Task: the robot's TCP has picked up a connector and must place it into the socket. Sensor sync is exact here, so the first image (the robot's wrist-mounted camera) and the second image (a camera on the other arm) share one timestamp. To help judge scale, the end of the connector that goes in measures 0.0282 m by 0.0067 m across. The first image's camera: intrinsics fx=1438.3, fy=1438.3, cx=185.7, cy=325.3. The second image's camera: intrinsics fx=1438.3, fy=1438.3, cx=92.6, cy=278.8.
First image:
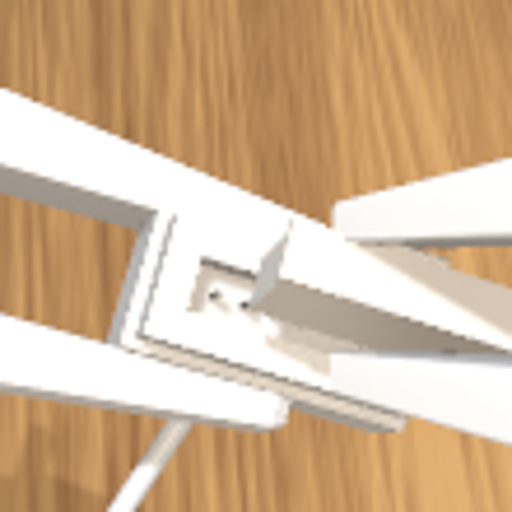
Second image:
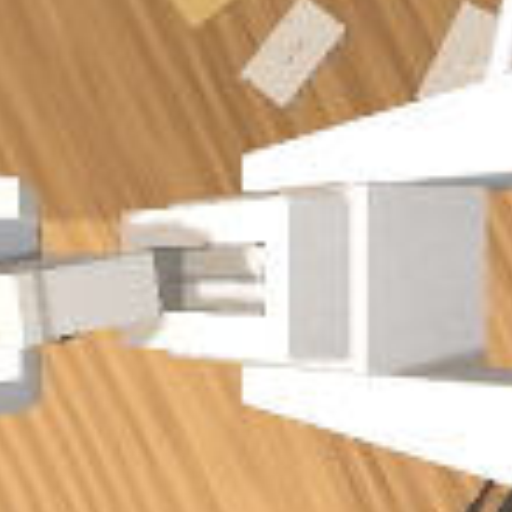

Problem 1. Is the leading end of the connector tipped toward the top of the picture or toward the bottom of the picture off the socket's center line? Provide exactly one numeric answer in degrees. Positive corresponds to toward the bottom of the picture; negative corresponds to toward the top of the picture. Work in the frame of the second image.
-9
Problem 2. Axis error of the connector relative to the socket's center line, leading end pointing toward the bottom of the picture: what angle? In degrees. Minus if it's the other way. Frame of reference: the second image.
-9
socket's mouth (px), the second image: x=195, y=279
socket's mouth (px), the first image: x=299, y=316
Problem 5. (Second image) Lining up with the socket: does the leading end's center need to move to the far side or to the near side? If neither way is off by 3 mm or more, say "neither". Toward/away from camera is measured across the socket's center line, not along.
near side
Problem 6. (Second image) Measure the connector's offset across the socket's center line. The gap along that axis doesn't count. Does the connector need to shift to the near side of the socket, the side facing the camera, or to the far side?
near
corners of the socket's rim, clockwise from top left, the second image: x=136, y=248, x=264, y=242, x=264, y=315, x=136, y=309
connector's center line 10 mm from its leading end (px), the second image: x=16, y=297
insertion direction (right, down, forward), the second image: [0.91, 0.00, 0.42]
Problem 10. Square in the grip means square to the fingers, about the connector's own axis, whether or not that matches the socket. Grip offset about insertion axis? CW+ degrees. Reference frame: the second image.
+17°
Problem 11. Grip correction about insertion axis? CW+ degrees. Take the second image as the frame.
-17°
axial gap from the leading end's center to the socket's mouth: 9.2 mm
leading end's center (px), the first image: x=361, y=319
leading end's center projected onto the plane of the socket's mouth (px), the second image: x=171, y=282
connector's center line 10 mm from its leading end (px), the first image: x=390, y=299
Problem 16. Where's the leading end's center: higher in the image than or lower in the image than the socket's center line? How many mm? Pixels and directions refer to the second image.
0.4 mm lower
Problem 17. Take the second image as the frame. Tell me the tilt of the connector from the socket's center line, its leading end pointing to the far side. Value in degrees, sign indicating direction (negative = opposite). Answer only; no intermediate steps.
1
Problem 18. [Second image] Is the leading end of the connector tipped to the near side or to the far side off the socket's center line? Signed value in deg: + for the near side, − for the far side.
-1
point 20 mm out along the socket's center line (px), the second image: x=27, y=279
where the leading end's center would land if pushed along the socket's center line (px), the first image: x=339, y=325
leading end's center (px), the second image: x=98, y=282
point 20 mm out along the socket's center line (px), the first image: x=346, y=301
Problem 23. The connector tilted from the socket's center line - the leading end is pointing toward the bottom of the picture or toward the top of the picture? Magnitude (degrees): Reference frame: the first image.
8° down
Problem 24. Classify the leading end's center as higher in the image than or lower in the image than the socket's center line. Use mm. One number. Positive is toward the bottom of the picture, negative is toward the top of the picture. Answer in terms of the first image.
2.5
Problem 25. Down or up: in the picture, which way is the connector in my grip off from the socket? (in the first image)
down
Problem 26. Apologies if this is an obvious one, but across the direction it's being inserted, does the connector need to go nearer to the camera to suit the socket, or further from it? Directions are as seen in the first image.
nearer
